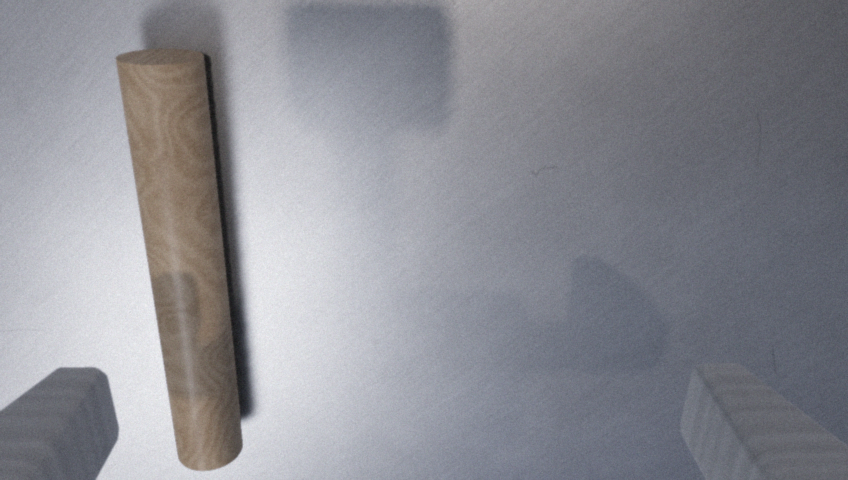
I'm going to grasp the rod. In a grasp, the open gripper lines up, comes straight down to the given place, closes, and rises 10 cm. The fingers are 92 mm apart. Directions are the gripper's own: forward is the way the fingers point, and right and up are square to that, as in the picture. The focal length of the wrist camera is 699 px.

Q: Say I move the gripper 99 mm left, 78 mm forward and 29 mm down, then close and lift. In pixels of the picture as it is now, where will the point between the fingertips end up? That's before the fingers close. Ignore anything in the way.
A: (43, 306)

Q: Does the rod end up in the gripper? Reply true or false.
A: false
